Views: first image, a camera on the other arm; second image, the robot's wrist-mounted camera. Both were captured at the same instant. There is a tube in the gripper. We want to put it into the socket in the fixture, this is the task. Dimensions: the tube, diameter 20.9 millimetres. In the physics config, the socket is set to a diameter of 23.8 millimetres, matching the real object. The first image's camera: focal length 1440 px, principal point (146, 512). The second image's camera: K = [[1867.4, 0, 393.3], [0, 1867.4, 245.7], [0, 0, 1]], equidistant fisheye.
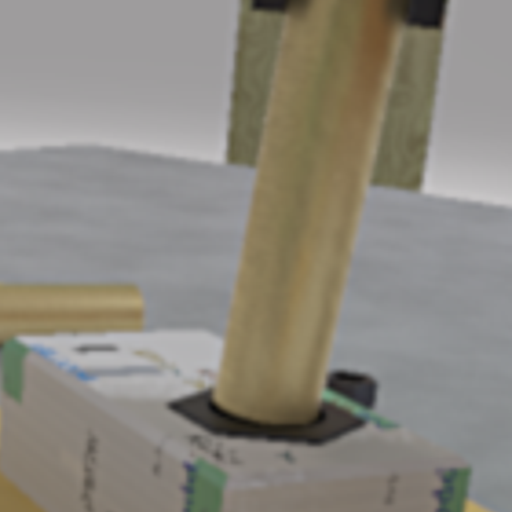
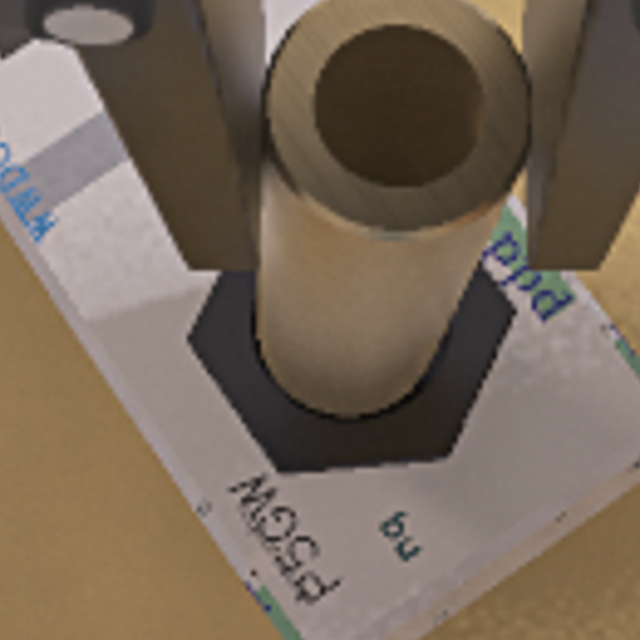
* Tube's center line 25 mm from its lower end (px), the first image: (290, 281)
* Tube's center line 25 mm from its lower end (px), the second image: (358, 279)
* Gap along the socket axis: 1.3 mm
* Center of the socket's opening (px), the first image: (266, 410)
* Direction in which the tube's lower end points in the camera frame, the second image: [-0.07, 0.25, 0.97]
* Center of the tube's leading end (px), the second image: (347, 327)
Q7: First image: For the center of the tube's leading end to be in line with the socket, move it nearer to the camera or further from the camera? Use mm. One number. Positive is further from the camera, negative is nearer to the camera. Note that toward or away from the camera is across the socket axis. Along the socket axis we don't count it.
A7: 0.9
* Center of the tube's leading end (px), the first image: (265, 404)
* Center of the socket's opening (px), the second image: (351, 323)
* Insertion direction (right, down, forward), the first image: [-0.08, 0.94, 0.34]
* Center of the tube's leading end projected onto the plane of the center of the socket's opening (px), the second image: (347, 330)
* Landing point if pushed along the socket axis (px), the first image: (264, 410)
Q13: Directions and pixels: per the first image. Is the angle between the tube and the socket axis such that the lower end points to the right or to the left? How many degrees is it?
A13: 5 degrees left
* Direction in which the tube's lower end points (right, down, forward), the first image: [-0.16, 0.90, 0.40]
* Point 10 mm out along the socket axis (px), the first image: (272, 360)
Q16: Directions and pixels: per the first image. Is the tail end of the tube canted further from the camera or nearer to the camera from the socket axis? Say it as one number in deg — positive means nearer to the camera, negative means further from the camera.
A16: 3
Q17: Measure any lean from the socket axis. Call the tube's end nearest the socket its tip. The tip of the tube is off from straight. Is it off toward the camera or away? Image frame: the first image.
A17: away
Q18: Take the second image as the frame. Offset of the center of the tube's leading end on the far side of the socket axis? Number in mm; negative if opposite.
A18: -0.8
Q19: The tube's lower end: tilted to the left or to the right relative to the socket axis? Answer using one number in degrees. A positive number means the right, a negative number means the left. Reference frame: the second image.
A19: -5
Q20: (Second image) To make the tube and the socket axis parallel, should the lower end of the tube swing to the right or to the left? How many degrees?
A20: 5 degrees right
